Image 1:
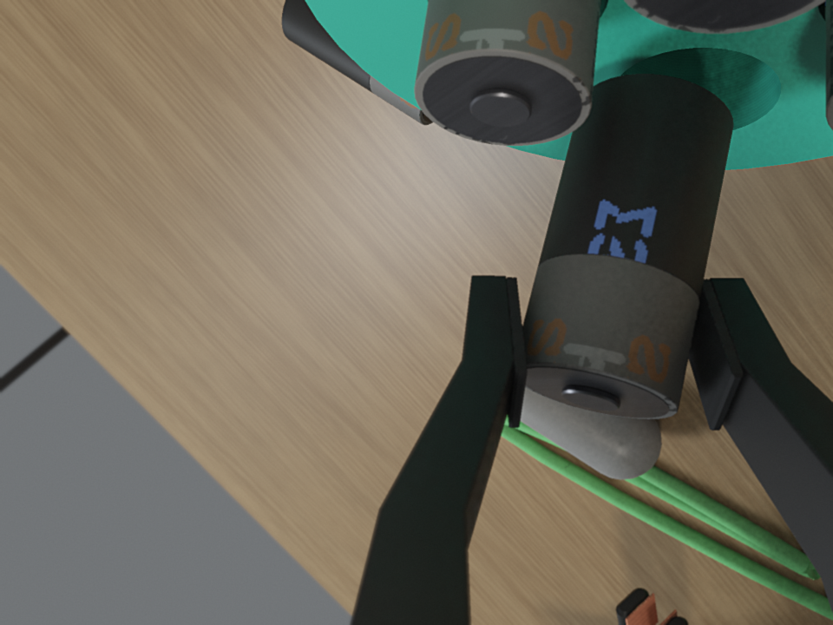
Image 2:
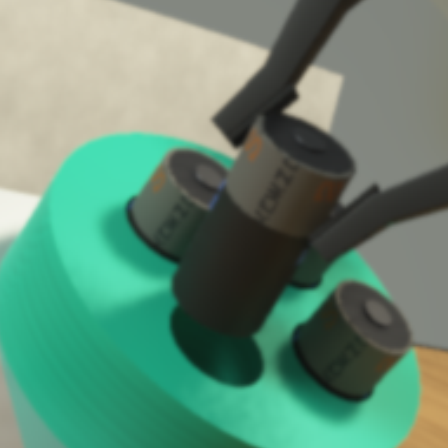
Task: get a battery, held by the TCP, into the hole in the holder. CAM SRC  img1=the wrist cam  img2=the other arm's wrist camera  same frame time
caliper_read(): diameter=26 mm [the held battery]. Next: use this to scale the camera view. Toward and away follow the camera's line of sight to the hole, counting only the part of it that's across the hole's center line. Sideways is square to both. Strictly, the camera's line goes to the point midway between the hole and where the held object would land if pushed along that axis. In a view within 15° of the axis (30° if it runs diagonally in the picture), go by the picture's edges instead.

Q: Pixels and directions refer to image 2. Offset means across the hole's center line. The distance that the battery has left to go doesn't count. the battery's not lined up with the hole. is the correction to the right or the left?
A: to the right
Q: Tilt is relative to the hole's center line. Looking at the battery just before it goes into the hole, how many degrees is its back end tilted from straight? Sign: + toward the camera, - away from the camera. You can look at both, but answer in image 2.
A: -2°
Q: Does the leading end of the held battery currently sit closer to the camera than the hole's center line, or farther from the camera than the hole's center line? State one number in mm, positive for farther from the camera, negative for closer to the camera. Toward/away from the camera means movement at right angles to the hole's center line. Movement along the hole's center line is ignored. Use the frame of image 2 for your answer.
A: 3.7
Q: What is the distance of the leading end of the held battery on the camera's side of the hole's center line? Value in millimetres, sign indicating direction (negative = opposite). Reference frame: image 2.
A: -3.7
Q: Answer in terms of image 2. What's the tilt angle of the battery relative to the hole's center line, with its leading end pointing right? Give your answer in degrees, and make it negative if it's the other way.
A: 8
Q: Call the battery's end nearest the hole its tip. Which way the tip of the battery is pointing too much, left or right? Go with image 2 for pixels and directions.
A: It points too much to the right.
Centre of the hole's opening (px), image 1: (693, 96)
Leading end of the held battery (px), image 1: (654, 118)
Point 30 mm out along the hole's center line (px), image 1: (685, 253)
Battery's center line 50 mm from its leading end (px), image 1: (591, 393)
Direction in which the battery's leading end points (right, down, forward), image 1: [0.27, -0.92, 0.28]
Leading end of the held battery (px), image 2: (216, 303)
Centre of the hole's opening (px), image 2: (217, 343)
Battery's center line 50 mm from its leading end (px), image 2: (307, 142)
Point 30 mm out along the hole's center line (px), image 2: (283, 263)
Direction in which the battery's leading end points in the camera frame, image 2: [-0.35, 0.70, 0.62]
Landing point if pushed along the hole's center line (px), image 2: (202, 320)
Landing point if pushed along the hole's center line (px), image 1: (656, 83)
